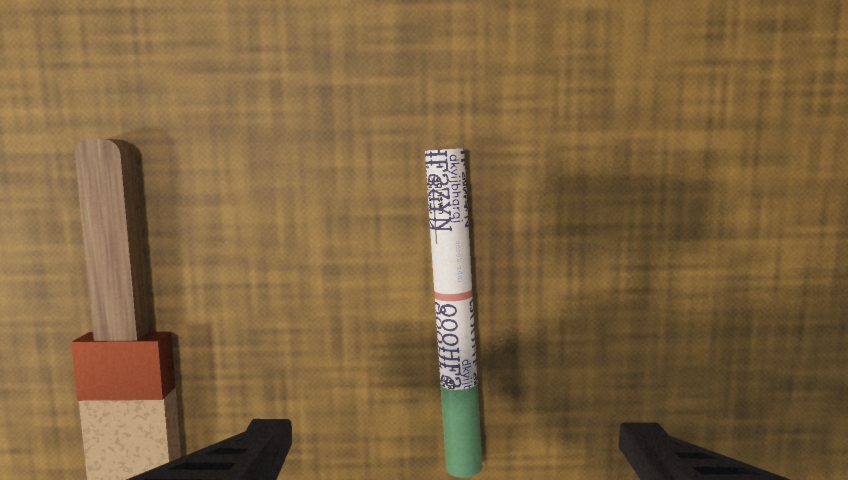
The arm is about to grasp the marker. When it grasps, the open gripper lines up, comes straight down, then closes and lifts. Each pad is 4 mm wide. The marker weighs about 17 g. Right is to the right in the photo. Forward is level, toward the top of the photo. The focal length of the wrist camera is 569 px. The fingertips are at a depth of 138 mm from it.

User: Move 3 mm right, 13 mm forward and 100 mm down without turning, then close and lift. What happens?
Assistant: It slips out of the fingers as they lift.

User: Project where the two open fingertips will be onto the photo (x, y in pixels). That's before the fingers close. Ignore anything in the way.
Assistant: (350, 283) and (542, 285)

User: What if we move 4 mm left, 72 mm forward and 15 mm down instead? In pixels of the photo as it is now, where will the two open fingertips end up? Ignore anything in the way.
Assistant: (280, 131) and (598, 136)

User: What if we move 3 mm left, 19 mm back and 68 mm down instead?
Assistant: (325, 388) and (542, 390)

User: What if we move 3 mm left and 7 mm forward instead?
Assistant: (277, 406) and (606, 409)

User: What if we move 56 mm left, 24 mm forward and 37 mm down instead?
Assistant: (127, 297) and (393, 300)

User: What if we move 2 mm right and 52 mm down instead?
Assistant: (331, 354) and (568, 357)

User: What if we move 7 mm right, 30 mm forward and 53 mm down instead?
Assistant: (345, 264) and (587, 267)
